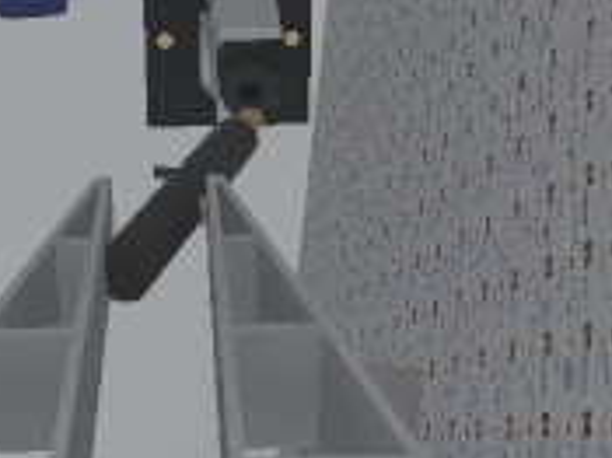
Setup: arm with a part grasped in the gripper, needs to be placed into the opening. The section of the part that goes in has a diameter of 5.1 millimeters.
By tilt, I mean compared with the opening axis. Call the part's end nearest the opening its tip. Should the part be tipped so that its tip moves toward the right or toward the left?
Its tip should move toward the left.
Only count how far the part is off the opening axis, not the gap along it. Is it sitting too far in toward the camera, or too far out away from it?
Too far in toward the camera
